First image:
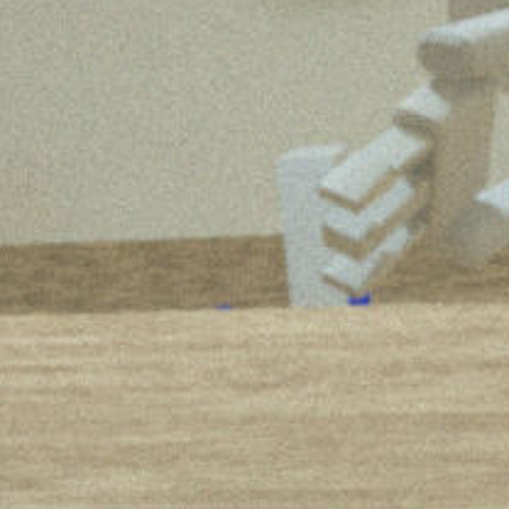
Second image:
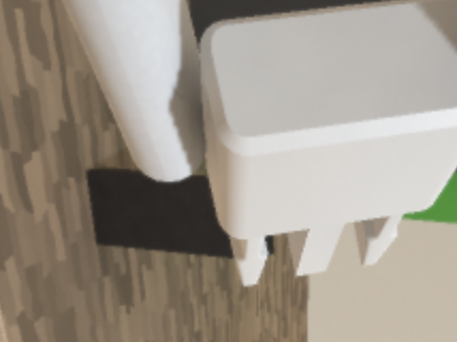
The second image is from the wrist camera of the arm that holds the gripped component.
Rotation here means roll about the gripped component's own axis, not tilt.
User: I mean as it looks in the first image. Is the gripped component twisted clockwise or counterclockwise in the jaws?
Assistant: Clockwise
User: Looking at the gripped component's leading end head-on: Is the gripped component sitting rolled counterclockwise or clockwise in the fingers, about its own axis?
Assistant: Clockwise
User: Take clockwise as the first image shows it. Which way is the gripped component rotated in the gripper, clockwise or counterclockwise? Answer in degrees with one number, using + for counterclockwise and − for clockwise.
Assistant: -12.0
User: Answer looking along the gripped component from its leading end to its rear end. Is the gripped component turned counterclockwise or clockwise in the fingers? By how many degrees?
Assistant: 12.0° clockwise
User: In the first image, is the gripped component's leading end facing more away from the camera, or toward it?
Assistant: Toward
